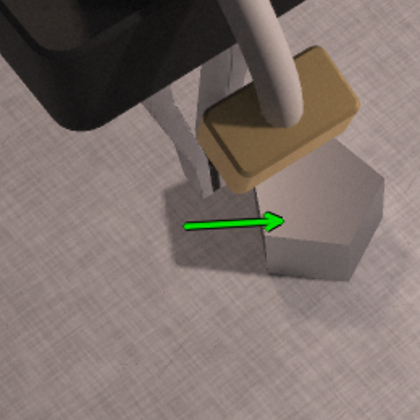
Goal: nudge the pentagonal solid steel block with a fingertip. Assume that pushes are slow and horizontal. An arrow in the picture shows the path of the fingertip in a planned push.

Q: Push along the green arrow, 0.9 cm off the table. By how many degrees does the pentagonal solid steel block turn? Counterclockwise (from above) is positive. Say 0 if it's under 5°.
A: 0
